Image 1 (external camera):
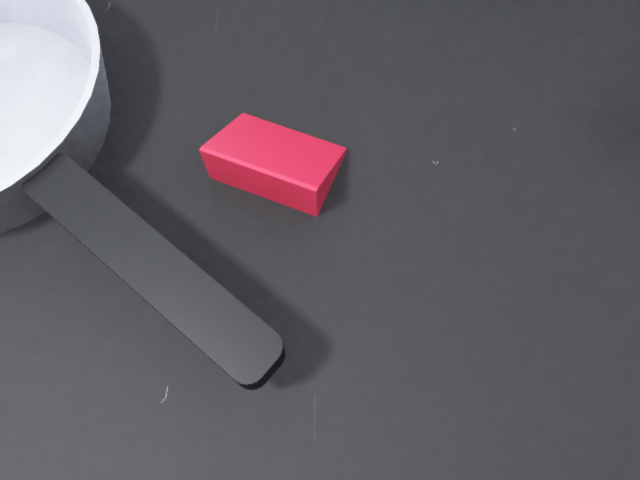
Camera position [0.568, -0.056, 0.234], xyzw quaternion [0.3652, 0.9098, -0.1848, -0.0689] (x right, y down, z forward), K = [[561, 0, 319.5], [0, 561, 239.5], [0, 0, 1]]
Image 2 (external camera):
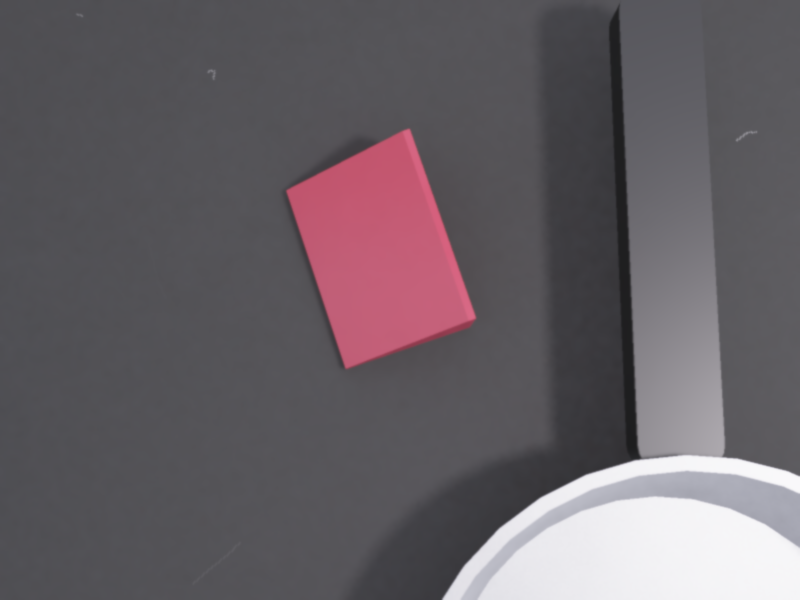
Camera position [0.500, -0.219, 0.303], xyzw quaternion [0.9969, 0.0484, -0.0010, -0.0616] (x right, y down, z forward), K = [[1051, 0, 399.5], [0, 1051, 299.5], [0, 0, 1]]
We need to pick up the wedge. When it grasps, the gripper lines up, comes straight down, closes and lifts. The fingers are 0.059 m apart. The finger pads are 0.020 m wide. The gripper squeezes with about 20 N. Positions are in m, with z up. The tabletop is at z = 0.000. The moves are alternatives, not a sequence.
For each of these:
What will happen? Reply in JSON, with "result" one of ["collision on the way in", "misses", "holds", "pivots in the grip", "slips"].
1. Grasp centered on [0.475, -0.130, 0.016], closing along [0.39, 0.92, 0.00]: {"result": "misses"}
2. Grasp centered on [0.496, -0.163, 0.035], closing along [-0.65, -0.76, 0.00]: {"result": "misses"}
